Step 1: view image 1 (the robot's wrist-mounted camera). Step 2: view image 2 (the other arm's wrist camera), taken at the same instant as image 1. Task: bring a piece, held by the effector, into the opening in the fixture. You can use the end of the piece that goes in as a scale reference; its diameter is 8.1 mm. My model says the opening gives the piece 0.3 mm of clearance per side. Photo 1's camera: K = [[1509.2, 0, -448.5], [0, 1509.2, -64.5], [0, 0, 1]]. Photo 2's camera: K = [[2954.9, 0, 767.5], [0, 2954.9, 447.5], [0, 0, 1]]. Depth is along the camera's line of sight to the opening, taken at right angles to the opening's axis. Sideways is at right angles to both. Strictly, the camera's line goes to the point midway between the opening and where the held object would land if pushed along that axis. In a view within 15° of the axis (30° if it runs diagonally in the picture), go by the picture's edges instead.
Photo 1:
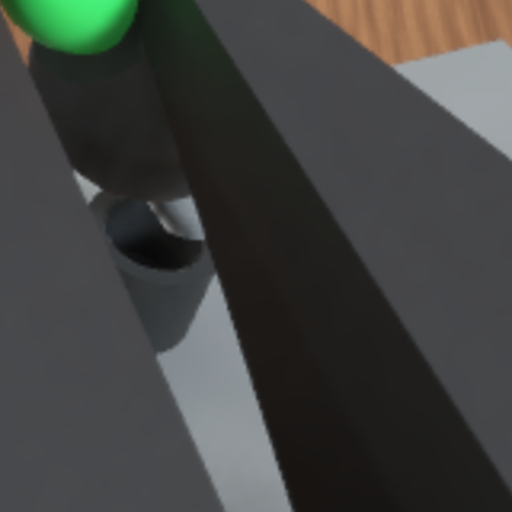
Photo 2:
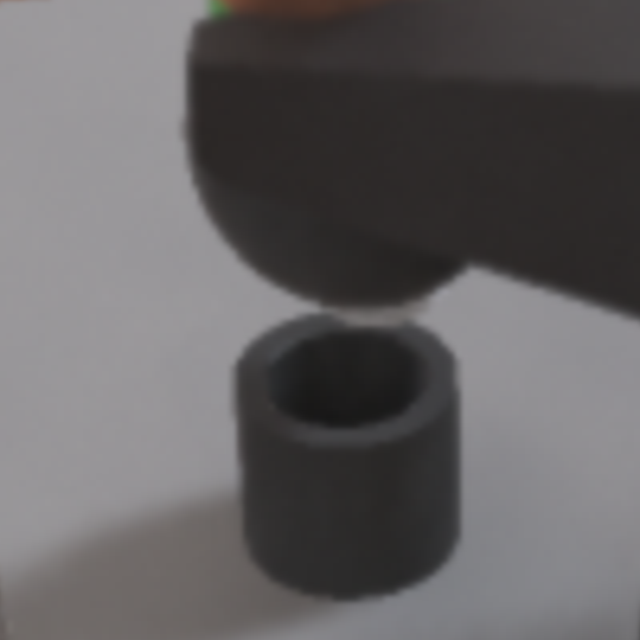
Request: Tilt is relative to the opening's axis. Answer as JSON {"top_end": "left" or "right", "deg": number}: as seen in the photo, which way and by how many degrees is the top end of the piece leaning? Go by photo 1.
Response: {"top_end": "left", "deg": 28}
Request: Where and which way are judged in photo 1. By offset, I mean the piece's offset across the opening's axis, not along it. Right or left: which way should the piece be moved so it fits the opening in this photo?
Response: left
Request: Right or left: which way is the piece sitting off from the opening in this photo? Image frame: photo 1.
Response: right
